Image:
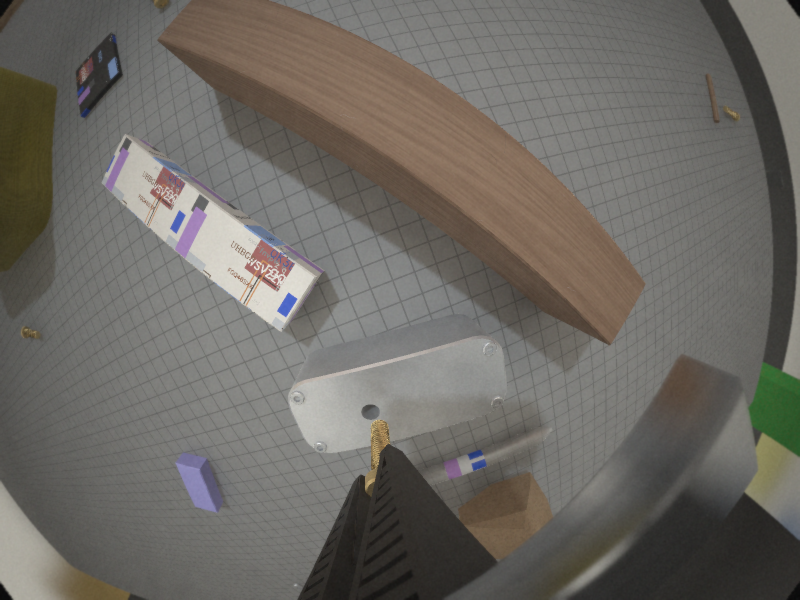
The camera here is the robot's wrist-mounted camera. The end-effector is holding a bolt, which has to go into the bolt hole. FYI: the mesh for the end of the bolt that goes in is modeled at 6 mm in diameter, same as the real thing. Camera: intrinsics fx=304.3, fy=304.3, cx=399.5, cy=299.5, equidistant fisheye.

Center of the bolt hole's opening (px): (370, 412)
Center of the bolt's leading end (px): (379, 426)
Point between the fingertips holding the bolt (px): (376, 467)
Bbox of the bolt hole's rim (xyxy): [361, 404, 379, 419]
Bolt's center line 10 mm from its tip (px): (380, 445)
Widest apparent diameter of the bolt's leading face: 17 px
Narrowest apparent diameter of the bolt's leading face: 14 px
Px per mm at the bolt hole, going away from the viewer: 2.3
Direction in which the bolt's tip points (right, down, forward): [-0.09, -0.21, 0.97]
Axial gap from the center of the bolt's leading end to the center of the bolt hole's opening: 10.1 mm
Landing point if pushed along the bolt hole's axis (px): (378, 410)
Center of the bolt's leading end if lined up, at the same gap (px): (370, 428)
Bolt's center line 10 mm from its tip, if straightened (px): (380, 445)

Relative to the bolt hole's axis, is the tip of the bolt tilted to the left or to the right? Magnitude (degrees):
0.0°

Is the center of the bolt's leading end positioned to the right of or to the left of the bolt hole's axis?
Right

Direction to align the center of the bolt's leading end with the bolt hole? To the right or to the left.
Left

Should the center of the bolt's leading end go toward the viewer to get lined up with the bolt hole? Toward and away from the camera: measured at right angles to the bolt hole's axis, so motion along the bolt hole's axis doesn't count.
No

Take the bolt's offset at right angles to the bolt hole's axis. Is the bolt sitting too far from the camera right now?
No
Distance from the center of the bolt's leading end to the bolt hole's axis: 3.0 mm
